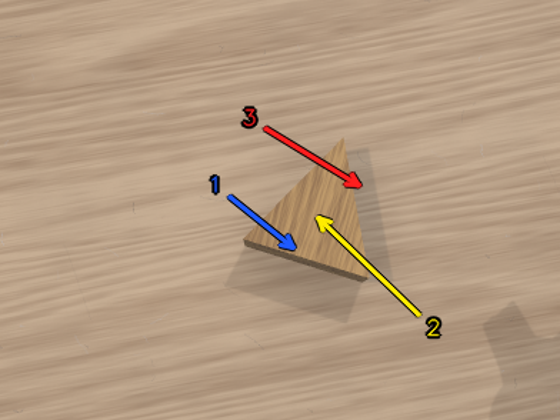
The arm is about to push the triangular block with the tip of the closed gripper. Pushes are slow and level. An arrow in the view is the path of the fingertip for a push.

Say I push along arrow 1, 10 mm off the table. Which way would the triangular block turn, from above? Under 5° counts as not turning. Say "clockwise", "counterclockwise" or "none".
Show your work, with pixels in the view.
The push goes from [230, 197] to [293, 247].
In the view, it goes mostly right.
The center of mass is at [316, 222].
The push's line passes below the center of mass.
Pushing right, below the center of mass, turns it counterclockwise.
Answer: counterclockwise
